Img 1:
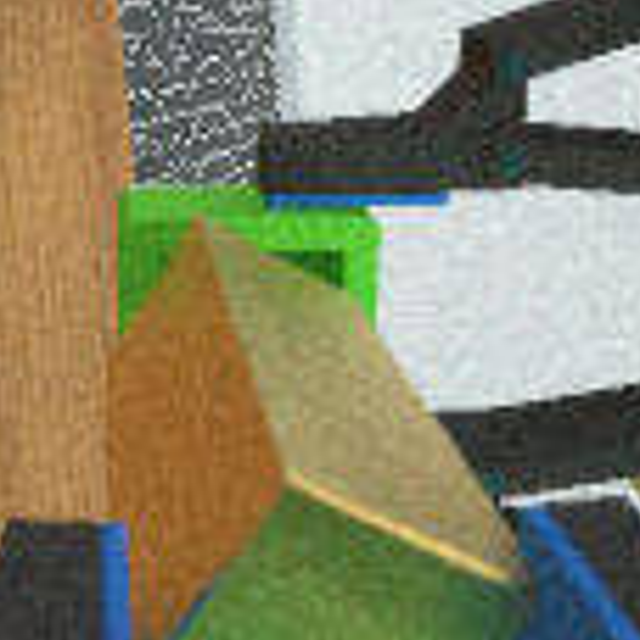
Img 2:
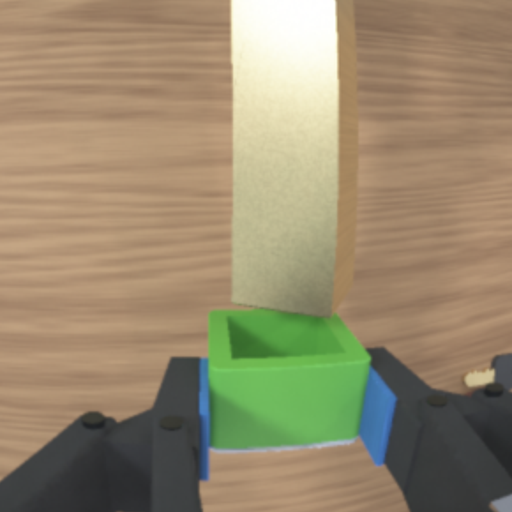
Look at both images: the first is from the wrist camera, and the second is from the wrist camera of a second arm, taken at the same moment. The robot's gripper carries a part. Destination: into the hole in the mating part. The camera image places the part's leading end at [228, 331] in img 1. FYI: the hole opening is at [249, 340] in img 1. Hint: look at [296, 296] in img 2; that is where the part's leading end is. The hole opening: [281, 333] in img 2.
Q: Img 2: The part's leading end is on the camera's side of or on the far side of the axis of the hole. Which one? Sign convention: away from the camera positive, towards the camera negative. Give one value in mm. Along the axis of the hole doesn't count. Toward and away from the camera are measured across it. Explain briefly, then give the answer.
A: Img 2: tip at [296, 296], hole at [281, 333]
Img 1: tip at [228, 331], hole at [249, 340]
Let g be the gap along the axis, d the offset away from img 2's camera, and s the offset to the right in img 2
s ≈ 3.6 mm
In img 2 it looks 10.4 mm out along the axis: 0.91 g + 0.41 d - 0.01 s = 10.4
In img 1 it looks -2.3 mm across the axis (right is positive): -0.85 d + 0.52 s = -2.3
Solving: g = 9.3 mm, d = 4.9 mm
Final answer: 4.9

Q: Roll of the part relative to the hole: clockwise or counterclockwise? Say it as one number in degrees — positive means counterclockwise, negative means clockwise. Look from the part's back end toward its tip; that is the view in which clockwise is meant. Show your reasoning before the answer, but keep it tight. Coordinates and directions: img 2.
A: Across its tip, its midline runs from [254, 290] to [340, 302]
Matched to the hole, that would run from [250, 298] to [339, 294]
So it's rolled about 29° clockwise
Final answer: -29

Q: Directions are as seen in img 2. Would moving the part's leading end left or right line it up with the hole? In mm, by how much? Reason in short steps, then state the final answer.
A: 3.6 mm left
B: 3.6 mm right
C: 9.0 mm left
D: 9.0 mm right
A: Tip at [296, 296], hole at [281, 333]
Gap along the axis ≈ 9.2 mm
Pushed straight in, it lands at [294, 327]
Its miss has a component of 12.9 px right
Scale that way ≈ 3.61 px/mm
Offset = 12.9 / 3.61 = 3.6 mm
Final answer: A
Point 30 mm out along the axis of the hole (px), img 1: [274, 409]
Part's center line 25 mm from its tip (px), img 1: [247, 389]
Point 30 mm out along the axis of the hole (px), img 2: [285, 225]
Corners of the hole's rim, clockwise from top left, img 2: [226, 315], [319, 312], [346, 352], [231, 358]
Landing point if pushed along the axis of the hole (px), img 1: [223, 313]

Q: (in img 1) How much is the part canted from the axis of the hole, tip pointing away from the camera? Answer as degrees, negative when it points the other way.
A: 0
